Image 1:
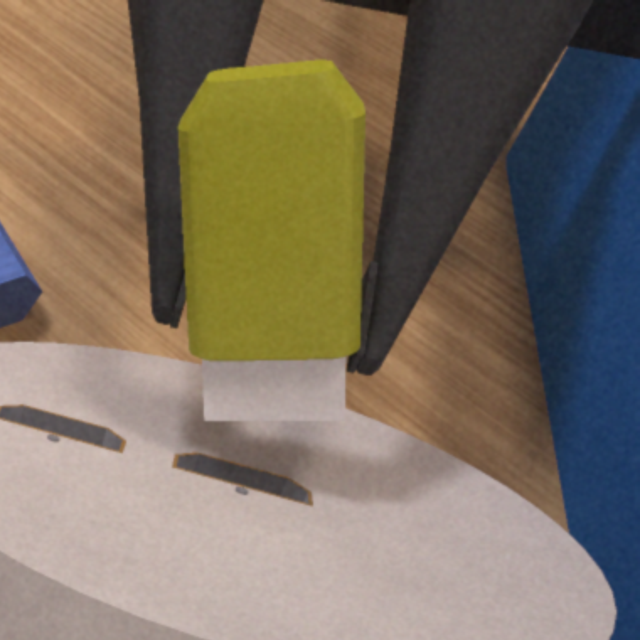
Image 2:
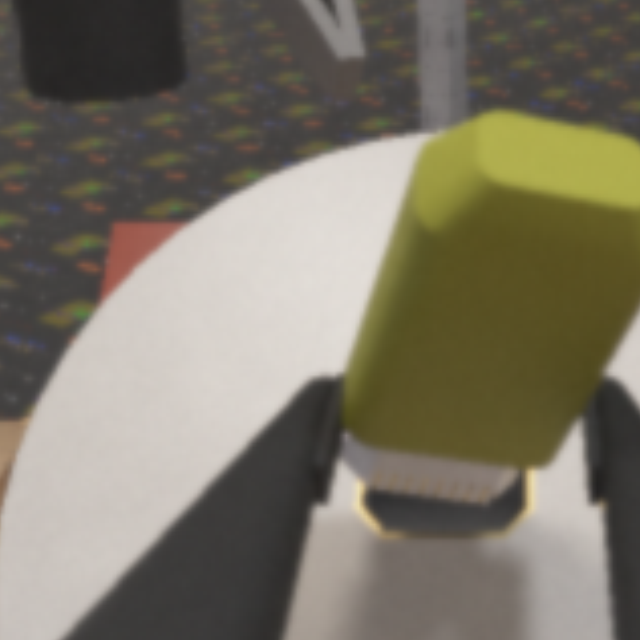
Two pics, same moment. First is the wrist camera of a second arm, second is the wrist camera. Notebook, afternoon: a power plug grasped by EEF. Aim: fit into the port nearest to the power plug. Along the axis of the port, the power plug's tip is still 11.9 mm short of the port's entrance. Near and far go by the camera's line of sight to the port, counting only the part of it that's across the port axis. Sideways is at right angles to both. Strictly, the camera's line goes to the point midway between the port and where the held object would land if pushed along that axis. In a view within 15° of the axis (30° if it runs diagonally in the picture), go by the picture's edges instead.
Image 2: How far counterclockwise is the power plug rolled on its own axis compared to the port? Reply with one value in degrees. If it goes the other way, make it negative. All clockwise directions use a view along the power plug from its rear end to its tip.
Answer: 0

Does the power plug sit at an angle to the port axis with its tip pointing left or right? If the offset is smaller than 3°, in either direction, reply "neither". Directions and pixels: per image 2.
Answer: Left

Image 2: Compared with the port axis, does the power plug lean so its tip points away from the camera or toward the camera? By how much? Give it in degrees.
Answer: Toward, 7°

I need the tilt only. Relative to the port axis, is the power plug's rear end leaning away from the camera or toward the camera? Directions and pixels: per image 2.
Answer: Away
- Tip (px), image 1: (273, 409)
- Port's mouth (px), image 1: (242, 475)
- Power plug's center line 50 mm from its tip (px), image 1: (269, 83)
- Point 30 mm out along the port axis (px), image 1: (298, 296)
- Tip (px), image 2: (427, 465)
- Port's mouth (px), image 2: (445, 499)
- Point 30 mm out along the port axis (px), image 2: (431, 393)
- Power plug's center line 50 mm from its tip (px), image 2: (559, 171)
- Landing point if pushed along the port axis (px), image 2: (432, 502)
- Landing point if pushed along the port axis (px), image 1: (251, 477)

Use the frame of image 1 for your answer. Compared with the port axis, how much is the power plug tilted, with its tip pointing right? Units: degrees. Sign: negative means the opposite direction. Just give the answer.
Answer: 16

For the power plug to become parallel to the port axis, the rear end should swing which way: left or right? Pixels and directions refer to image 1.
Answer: Right
